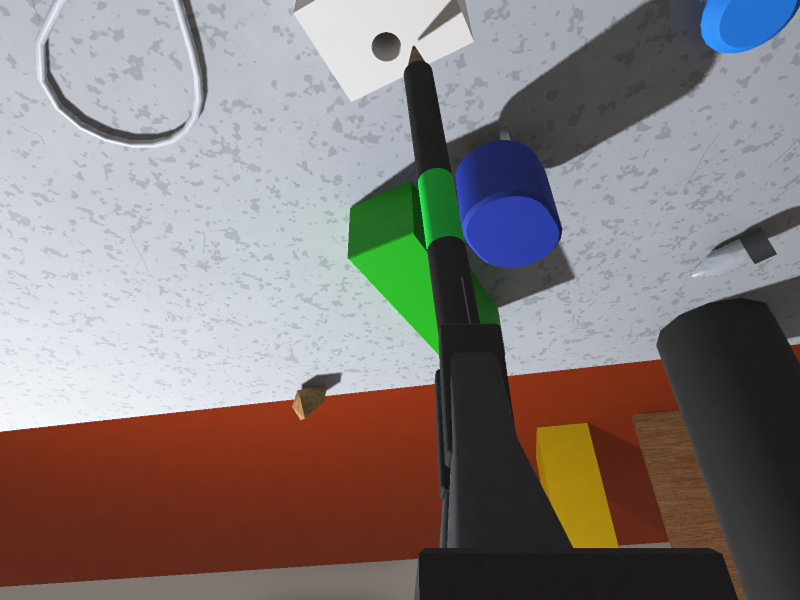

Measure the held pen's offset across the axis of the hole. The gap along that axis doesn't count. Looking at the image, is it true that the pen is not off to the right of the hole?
No
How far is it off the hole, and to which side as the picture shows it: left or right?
8.5 mm to the right
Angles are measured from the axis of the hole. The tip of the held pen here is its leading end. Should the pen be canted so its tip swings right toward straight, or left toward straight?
Right
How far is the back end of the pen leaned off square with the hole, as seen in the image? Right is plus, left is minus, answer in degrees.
3°
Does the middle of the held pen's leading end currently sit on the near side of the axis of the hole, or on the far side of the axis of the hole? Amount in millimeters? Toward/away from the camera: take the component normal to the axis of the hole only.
near side, 0.4 mm
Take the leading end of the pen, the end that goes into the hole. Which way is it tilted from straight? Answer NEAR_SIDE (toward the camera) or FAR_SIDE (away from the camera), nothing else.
NEAR_SIDE
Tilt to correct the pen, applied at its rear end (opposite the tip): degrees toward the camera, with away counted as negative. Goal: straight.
3°
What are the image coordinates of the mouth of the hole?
(386, 47)
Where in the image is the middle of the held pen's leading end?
(413, 46)
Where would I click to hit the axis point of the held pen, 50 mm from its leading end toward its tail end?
(431, 153)
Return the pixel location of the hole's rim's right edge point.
(401, 46)
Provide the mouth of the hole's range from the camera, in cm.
18.6 cm
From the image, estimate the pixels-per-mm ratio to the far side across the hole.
3.2
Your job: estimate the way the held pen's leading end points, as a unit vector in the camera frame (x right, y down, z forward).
[-0.07, -0.82, 0.57]
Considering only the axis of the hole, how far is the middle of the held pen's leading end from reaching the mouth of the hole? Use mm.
1.5 mm
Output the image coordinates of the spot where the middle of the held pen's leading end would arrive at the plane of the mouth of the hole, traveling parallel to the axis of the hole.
(413, 44)
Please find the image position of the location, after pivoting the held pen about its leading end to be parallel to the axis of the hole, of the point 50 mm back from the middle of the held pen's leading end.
(421, 146)
